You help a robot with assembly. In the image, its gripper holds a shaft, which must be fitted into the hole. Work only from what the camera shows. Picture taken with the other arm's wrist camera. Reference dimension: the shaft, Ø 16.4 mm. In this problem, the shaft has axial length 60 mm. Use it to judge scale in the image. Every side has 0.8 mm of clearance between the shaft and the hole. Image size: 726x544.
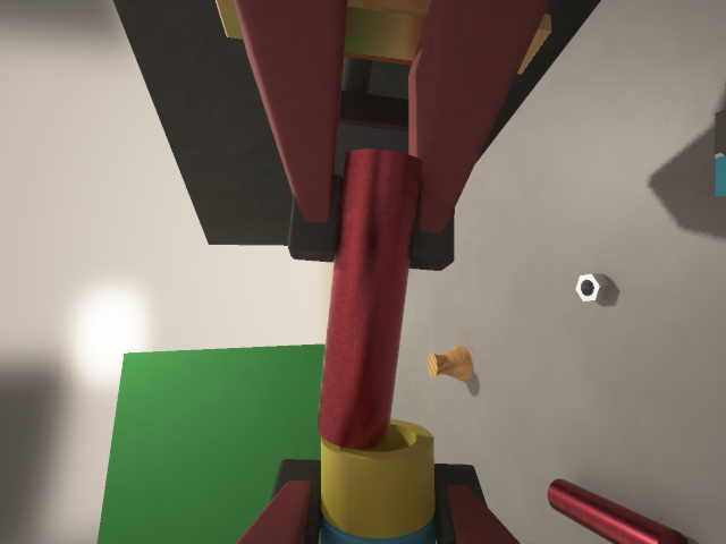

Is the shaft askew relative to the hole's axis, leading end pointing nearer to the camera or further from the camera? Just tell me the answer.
further
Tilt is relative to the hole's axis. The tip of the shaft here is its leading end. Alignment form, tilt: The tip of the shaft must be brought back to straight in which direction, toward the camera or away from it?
The tip must be brought back 9° toward the camera.
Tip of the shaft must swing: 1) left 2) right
2
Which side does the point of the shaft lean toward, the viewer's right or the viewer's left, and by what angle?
The viewer's left, 7°
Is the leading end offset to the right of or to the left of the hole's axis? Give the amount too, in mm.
6 mm left
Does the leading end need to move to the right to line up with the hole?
yes
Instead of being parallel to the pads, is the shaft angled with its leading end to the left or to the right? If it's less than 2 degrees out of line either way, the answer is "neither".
neither
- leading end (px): (352, 428)
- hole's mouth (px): (377, 435)
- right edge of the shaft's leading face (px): (388, 432)
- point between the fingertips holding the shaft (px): (370, 260)
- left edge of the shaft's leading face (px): (316, 424)
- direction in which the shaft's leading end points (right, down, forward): [-0.11, 0.99, 0.08]
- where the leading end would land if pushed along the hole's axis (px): (352, 436)
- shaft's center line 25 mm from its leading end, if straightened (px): (352, 317)
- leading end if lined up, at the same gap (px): (377, 428)
